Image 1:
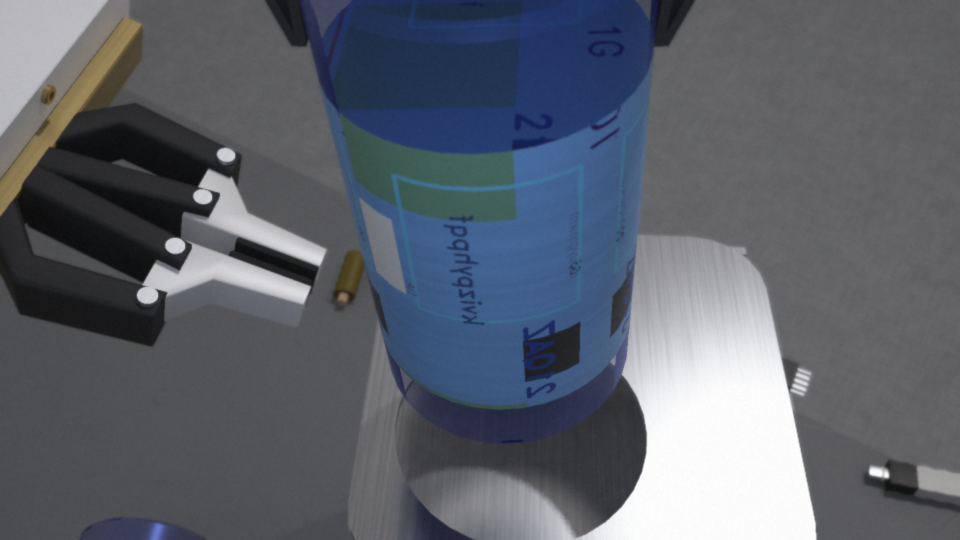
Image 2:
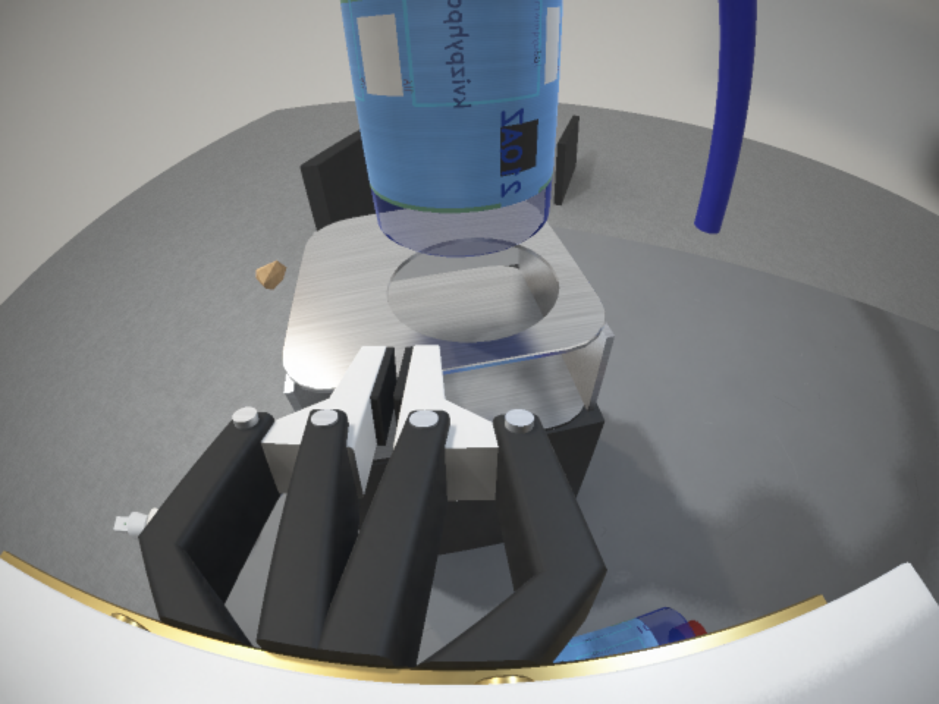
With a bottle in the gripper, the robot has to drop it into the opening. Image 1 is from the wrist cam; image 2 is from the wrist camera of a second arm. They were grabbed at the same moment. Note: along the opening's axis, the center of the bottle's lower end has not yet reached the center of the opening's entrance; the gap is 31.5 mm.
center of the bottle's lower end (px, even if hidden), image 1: (507,344)
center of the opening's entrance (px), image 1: (520,427)
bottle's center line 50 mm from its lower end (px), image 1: (494,183)
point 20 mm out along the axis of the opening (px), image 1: (523,383)
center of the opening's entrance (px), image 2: (472,281)
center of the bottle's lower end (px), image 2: (462,210)
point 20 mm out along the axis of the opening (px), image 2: (469,234)
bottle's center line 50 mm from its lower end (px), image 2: (454,52)
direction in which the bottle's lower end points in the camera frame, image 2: [0.04, 0.64, 0.76]
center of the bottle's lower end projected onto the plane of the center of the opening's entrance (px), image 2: (467,289)
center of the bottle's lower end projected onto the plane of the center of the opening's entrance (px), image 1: (504,418)

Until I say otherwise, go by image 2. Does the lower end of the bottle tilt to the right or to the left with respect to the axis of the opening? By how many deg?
left, 0.6 degrees

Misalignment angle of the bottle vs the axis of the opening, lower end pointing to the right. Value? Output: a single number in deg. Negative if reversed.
-0.6

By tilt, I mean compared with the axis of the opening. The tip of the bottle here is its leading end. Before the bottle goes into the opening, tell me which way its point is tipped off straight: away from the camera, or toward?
Away

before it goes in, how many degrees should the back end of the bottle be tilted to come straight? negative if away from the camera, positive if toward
-4.0°

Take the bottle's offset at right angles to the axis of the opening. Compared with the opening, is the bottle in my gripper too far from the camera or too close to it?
It's too close to the camera.
